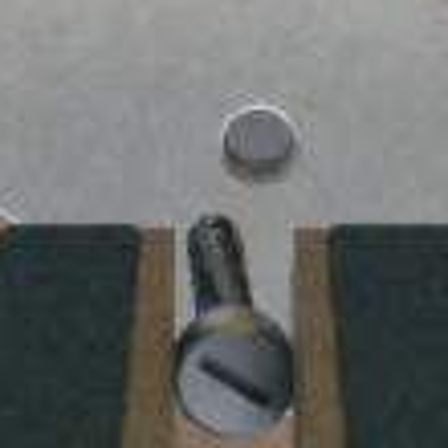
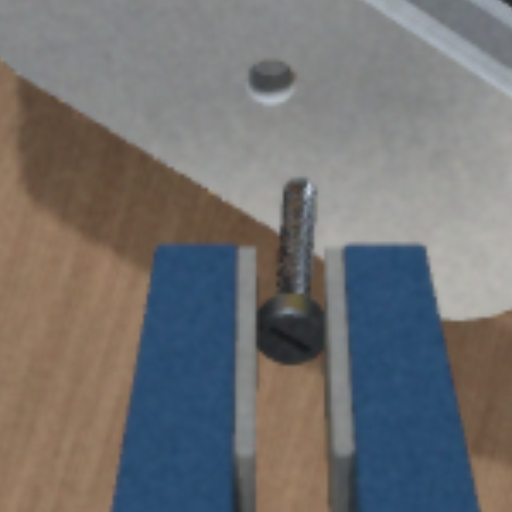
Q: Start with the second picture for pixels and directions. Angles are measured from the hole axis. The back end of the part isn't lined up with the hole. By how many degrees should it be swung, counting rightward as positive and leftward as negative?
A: +3°
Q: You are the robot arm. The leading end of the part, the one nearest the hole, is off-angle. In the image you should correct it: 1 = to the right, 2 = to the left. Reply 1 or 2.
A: 2
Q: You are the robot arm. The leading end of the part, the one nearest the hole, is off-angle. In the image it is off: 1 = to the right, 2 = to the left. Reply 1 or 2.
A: 1
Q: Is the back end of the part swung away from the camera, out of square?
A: No
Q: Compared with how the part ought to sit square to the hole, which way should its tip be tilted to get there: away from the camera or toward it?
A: Toward it
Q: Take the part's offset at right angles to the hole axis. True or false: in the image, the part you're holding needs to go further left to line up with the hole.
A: True
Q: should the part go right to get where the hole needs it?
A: no
